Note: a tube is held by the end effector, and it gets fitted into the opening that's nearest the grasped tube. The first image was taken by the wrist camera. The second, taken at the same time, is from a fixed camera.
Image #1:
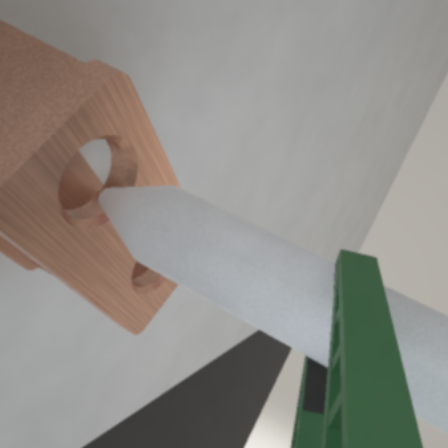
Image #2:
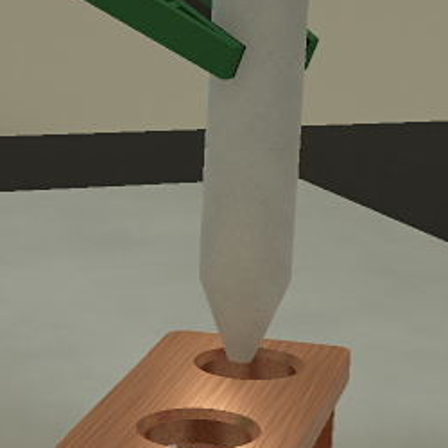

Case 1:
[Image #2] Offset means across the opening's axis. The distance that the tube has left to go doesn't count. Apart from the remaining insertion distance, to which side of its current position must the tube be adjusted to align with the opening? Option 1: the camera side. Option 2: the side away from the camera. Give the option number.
2
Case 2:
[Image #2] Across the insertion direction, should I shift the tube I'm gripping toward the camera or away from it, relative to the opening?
I should shift it away from the camera.
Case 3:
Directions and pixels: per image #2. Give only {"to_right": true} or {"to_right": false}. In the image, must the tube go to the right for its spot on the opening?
{"to_right": true}
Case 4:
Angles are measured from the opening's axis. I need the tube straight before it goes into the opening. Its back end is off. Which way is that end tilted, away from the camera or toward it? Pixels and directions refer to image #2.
Away from the camera.
